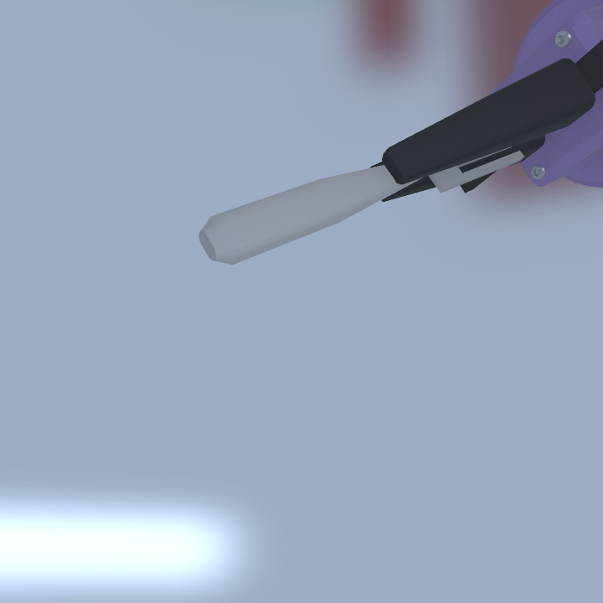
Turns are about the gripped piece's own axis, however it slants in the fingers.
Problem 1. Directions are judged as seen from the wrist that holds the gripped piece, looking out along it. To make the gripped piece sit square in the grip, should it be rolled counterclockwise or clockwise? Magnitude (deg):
Counterclockwise, 6 degrees
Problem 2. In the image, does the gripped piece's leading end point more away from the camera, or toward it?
Toward
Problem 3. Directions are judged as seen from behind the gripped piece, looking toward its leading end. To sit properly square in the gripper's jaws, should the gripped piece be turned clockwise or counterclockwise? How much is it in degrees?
Counterclockwise, 6 degrees
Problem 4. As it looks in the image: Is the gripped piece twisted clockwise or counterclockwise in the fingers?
Counterclockwise
